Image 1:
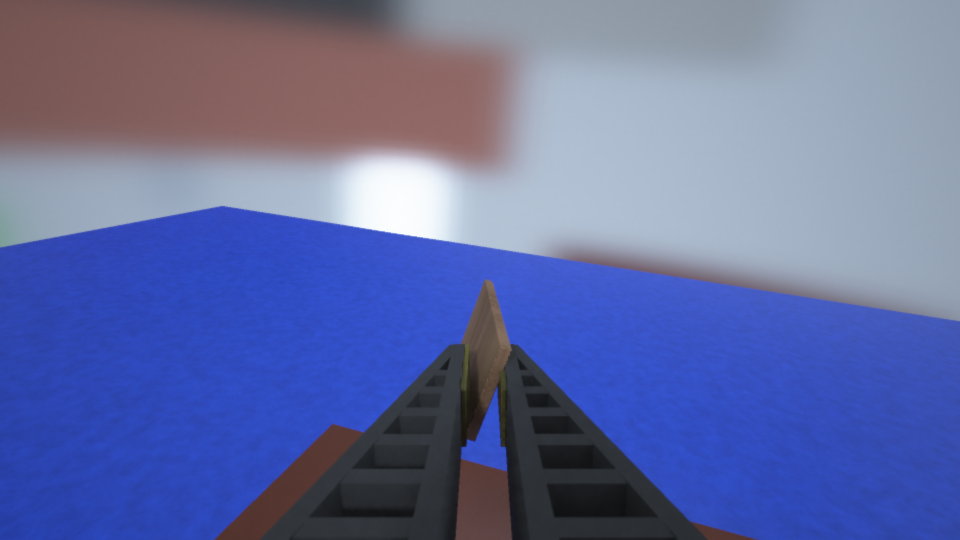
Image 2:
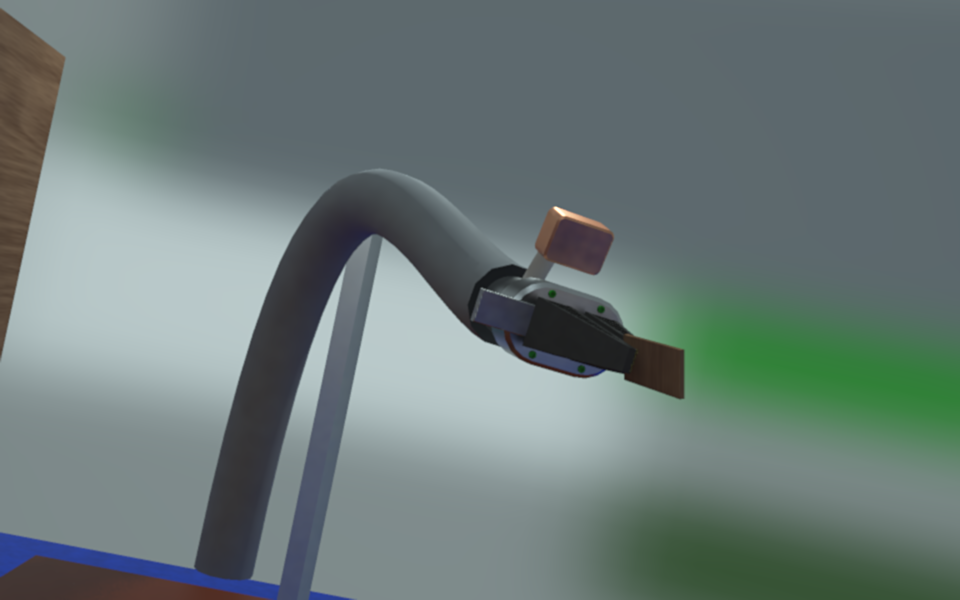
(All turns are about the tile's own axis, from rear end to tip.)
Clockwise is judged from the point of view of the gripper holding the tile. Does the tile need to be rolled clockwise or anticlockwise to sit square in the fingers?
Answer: Anticlockwise
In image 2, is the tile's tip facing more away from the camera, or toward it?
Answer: Toward
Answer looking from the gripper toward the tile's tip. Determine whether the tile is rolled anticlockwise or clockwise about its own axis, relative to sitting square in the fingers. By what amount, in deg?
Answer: Clockwise, 20°
